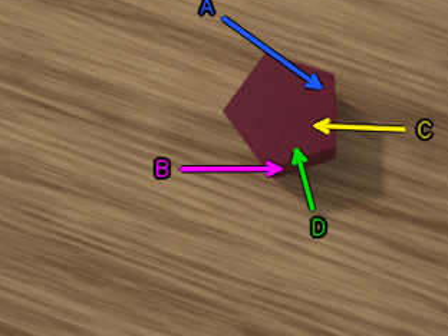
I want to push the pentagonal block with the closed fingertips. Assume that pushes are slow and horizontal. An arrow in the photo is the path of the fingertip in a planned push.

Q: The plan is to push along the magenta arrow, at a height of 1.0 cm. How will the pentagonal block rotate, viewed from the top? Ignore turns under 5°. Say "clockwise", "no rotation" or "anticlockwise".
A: anticlockwise
